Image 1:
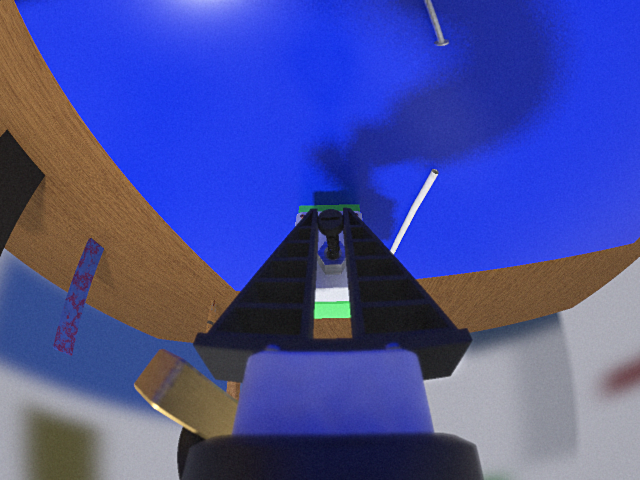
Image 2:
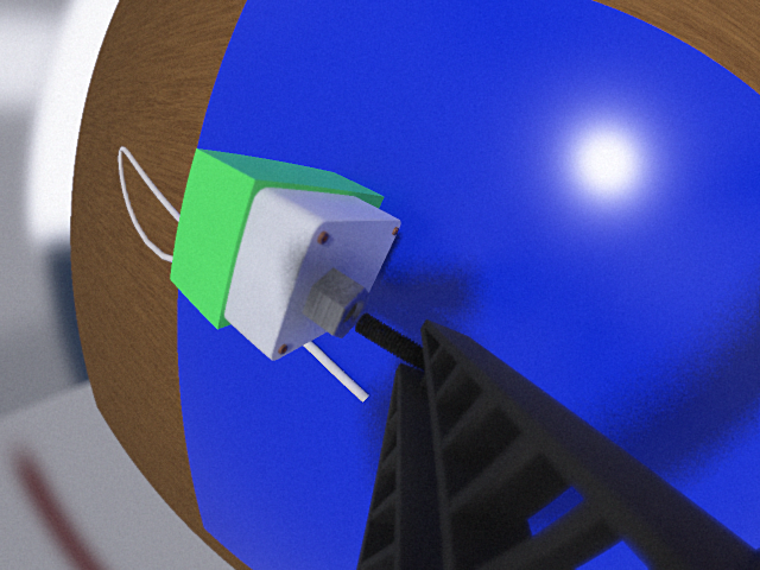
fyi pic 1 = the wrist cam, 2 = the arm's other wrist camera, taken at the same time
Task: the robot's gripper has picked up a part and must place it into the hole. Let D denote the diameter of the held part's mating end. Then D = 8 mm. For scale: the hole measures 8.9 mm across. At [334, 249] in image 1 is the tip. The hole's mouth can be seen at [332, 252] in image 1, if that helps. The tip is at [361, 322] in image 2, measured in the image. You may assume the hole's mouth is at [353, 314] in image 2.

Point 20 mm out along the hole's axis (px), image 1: [332, 236]
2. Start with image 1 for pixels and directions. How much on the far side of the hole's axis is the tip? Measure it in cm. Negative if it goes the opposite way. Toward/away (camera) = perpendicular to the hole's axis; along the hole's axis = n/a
0.03
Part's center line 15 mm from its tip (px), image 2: [397, 344]
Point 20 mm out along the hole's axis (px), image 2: [401, 346]
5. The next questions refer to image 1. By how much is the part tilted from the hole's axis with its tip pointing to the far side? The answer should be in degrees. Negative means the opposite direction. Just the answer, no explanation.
2
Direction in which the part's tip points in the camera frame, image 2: [-0.83, -0.46, 0.32]
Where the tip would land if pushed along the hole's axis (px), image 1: [334, 252]
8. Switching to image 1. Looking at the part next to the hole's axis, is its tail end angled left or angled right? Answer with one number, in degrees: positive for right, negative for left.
-3
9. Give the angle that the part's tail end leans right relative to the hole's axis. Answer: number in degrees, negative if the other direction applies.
-3
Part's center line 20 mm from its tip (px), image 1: [332, 233]
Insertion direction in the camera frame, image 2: [-0.82, -0.51, 0.27]
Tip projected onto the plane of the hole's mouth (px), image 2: [352, 316]
